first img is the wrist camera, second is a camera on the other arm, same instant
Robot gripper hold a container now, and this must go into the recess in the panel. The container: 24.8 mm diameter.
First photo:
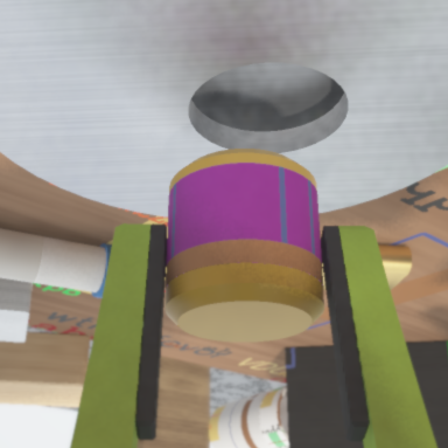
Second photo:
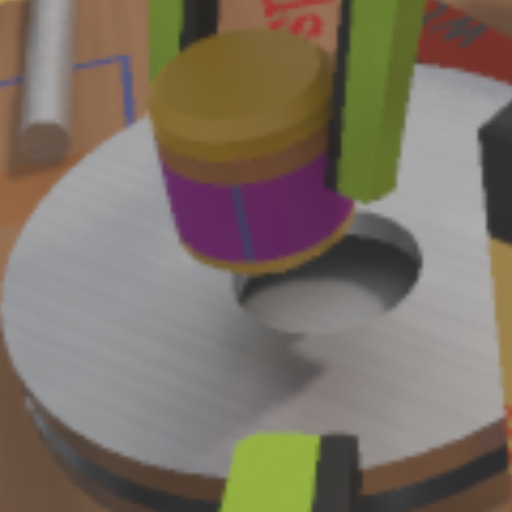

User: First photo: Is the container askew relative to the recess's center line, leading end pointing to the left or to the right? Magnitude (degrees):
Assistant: 0°
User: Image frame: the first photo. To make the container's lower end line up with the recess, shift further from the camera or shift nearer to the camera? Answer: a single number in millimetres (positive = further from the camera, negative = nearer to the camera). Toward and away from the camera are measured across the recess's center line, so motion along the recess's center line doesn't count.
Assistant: -5.1
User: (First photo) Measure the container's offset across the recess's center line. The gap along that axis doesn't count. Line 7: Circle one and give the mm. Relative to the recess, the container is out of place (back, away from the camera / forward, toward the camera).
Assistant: Back, away from the camera, 5.1 mm
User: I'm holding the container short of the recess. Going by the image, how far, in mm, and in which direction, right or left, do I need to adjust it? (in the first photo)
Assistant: 4.5 mm, right
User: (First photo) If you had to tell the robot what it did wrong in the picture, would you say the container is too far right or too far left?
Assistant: I'd say it's too far left.
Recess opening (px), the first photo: (267, 112)
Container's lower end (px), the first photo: (242, 180)
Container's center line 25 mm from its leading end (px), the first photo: (244, 322)
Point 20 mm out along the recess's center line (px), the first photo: (271, 219)
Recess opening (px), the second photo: (326, 269)
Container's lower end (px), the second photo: (268, 224)
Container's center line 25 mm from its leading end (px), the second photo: (239, 73)
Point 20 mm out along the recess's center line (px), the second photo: (306, 155)
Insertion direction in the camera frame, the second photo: [0.04, 0.69, 0.72]
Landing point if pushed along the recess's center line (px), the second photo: (279, 280)
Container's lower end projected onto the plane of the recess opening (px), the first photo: (242, 130)
